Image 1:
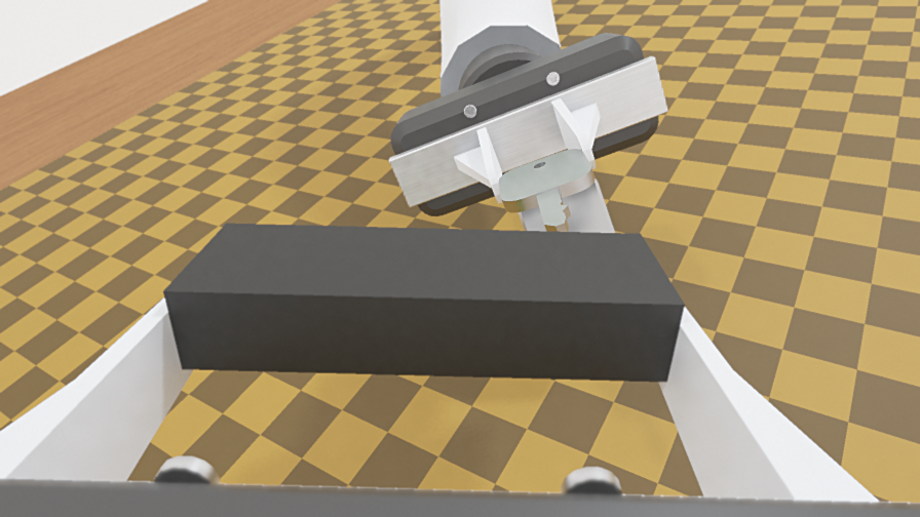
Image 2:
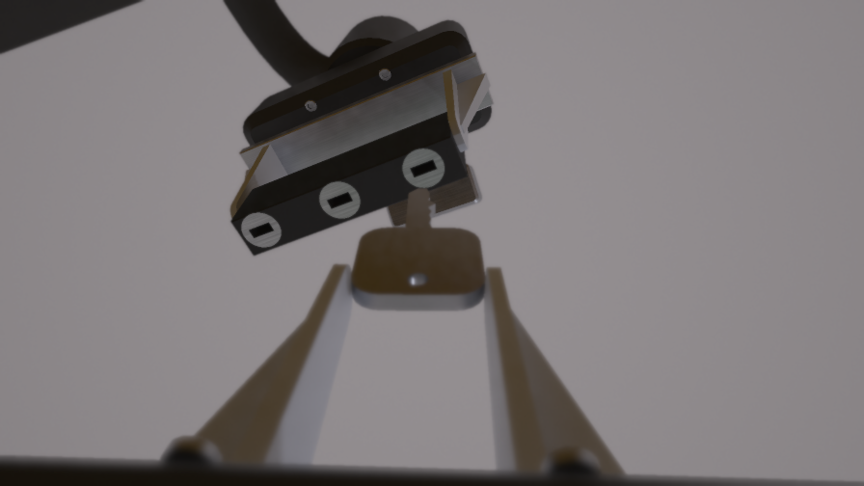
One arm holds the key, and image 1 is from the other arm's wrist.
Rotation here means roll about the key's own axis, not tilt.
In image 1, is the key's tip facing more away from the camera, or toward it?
Toward
